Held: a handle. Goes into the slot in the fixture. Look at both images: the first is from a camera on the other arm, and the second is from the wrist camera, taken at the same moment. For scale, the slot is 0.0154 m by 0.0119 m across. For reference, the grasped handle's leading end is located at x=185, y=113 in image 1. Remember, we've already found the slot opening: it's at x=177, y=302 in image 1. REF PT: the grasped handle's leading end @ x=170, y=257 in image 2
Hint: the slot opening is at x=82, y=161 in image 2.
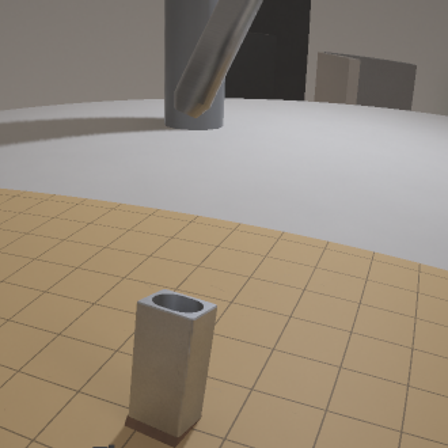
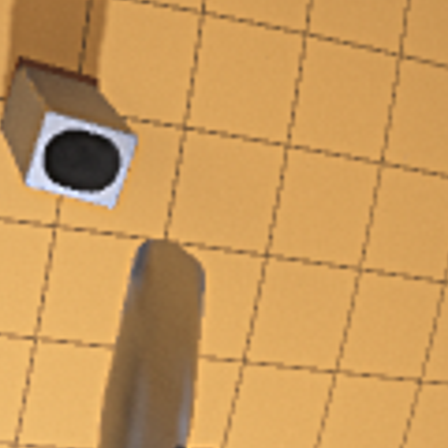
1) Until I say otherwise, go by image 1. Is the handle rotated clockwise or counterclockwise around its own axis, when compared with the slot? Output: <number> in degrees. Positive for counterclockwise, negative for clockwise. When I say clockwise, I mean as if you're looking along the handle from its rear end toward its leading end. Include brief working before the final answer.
Across its leading end, its midline runs from x=177, y=109 to x=194, y=117
Matched to the slot, that would run from x=175, y=109 to x=195, y=118
So it's rolled about 15° clockwise
Answer: -15
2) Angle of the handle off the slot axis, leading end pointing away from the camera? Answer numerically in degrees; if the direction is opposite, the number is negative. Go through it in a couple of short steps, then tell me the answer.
If it were straight, the handle would be seen about 89° from end-on
It's seen about 89° from end-on
Its rear end leans 89 - 89 = 0°
Answer: 0
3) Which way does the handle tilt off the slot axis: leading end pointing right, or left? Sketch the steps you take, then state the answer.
Leading end at x=185, y=113
30 mm back along its center line: x=234, y=11
If it were straight, that would be at x=197, y=1
The difference has a component of 38.2 px right
At about 4.02 px/mm, that's 38.2 / 4.02 = 9.5 mm
Its rear end leans asin(9.5 / 30) = 18° that way, so its leading end points left
Answer: Left
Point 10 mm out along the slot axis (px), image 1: x=181, y=269
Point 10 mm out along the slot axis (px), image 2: x=92, y=178
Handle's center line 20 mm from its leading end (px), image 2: x=161, y=325
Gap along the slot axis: 53.1 mm
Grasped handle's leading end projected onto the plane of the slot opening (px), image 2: x=97, y=147
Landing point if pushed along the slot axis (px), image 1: x=165, y=303
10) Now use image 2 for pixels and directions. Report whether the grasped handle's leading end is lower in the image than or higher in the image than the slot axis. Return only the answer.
Higher
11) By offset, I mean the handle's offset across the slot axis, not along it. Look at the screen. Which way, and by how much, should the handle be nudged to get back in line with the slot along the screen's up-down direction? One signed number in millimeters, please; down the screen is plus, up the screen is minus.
+2.7 mm
